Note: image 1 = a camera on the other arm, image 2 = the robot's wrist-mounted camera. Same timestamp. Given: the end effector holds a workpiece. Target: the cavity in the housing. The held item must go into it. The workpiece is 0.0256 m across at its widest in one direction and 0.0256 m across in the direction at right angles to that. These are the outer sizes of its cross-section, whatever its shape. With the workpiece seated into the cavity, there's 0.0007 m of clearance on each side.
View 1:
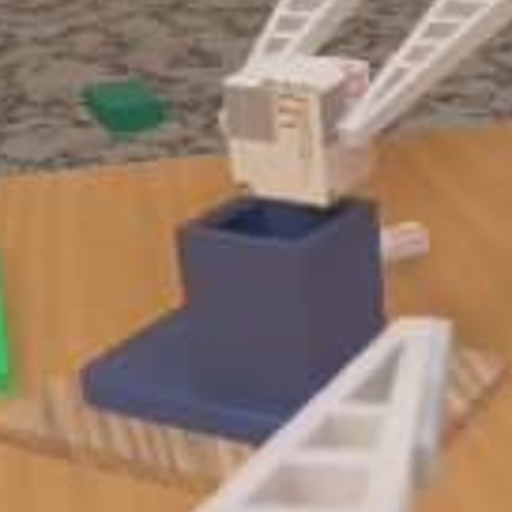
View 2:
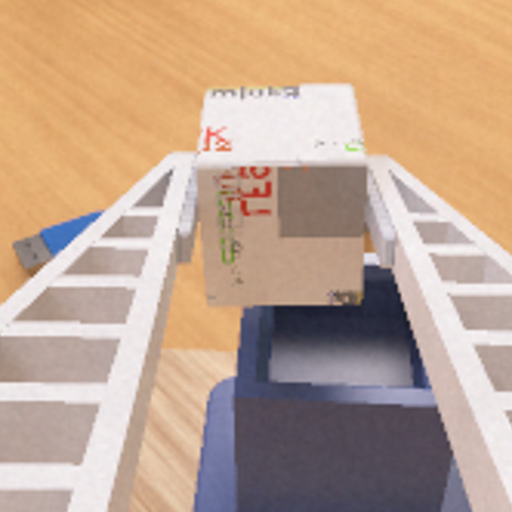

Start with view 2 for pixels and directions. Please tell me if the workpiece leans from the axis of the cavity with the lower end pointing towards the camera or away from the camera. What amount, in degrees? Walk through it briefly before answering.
If it were straight, the workpiece would be seen about 49° from end-on
It's seen about 51° from end-on
Its back end leans 51 - 49 = 2° away from the camera, so its lower end points towards the camera
=> towards, 2°
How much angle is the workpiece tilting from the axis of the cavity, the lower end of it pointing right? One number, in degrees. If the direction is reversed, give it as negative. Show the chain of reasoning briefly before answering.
Lower end at (282, 259)
20 mm back along its center line: (280, 164)
If it were straight, that would be at (284, 168)
The difference has a component of 3.9 px left
At about 6.05 px/mm, that's 3.9 / 6.05 = 0.6 mm
Its back end leans asin(0.6 / 20) = 2° that way, so its lower end points right
=> 2
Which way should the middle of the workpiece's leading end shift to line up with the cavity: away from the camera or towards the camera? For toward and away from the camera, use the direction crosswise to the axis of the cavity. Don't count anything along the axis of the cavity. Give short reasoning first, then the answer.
View 2: lower end at (282, 259), cavity at (344, 319)
View 1: lower end at (306, 181), cavity at (278, 214)
Let g be the gap along the axis, d the offset away from view 2's camera, and s the offset to the right in view 2
s ≈ -11.7 mm
In view 2 it looks 9.4 mm out along the axis: 0.71 g + 0.71 d + 0.04 s = 9.4
In view 1 it looks 7.5 mm out along the axis: 0.94 g - 0.27 d + 0.21 s = 7.5
Solving: g = 11.3 mm, d = 2.6 mm
=> towards
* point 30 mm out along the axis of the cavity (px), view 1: (266, 100)
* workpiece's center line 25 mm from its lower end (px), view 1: (297, 84)
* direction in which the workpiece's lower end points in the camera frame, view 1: [0.01, 0.87, 0.50]
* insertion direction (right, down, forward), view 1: [0.02, 0.89, 0.45]
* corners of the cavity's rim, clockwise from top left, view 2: (273, 267), (411, 272), (426, 380), (267, 373)
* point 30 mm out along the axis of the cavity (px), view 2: (355, 187)
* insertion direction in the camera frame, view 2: [0.00, 0.81, 0.58]
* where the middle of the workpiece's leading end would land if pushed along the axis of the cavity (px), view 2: (281, 305)
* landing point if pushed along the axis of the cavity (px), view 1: (310, 224)
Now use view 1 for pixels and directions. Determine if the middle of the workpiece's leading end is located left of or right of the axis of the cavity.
right
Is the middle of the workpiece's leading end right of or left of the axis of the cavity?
right
